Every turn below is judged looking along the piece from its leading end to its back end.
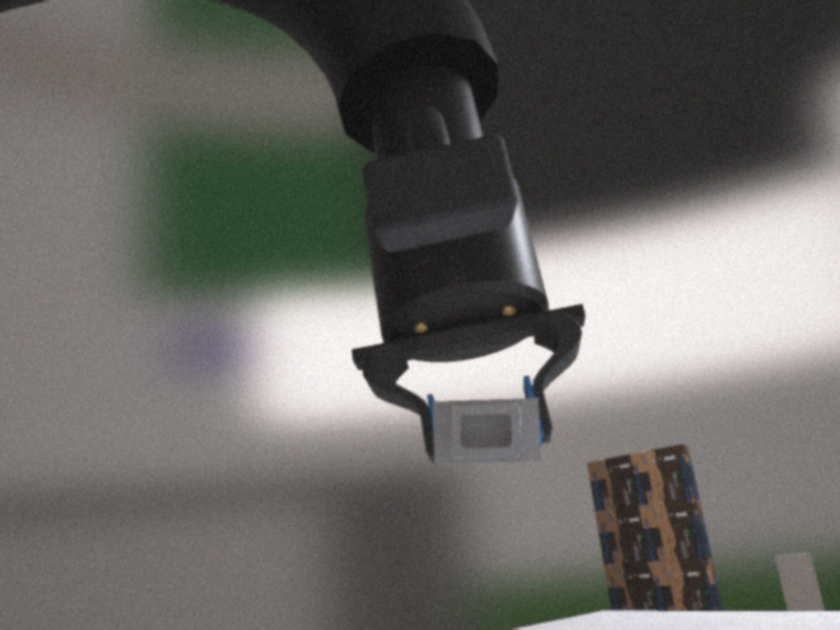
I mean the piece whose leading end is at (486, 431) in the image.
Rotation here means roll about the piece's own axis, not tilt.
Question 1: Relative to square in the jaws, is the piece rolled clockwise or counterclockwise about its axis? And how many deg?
Clockwise, 9 deg
